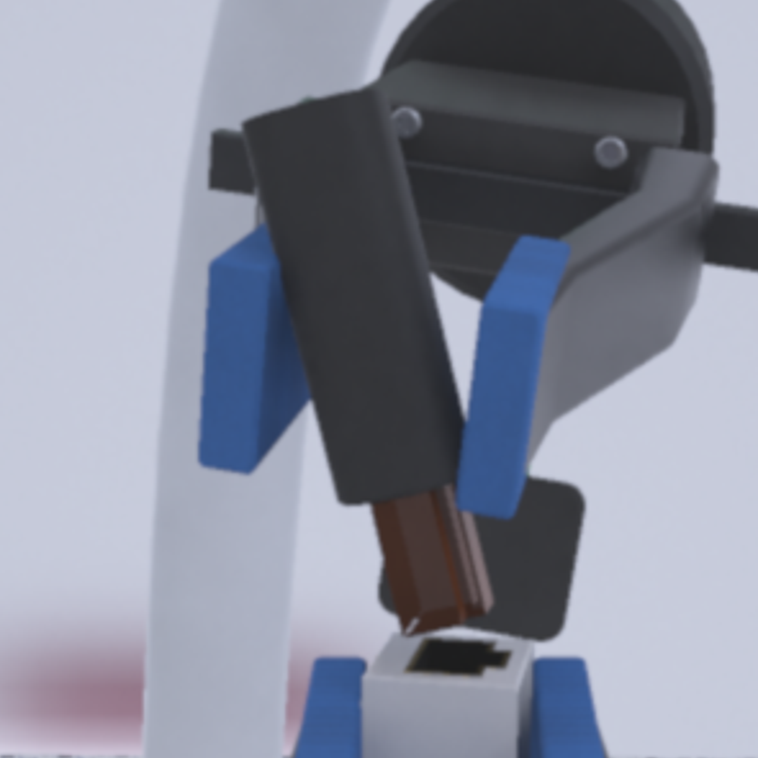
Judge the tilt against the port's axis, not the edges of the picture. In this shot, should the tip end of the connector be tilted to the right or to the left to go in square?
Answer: It should be tilted to the left.
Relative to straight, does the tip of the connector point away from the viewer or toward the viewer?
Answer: toward
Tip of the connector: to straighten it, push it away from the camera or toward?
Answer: Away
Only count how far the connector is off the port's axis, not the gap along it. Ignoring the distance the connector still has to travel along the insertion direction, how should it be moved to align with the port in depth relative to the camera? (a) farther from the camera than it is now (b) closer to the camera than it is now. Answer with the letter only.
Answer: a
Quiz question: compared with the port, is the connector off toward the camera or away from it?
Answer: Toward it
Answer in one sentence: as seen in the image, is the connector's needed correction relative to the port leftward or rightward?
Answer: Its needed correction is rightward.
